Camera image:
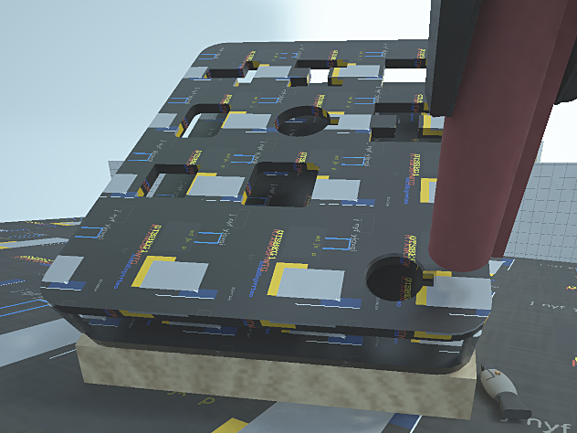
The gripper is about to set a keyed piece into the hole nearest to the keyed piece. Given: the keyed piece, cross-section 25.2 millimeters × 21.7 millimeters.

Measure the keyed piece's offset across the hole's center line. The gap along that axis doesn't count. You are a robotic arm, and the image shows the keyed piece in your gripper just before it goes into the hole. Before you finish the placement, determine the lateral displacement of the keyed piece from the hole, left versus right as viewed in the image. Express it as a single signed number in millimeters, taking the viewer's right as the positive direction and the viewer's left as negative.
+21.6 mm

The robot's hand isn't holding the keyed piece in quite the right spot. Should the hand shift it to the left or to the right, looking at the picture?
It should shift it to the left.

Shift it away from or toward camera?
Toward

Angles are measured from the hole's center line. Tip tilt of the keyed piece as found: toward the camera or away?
As found, the tip is tilted 3° toward the camera.

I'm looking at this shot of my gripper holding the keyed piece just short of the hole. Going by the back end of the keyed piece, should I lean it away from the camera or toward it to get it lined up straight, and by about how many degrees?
Toward the camera, 3°

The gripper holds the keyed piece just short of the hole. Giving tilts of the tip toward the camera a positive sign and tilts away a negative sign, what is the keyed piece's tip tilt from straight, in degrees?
+3°
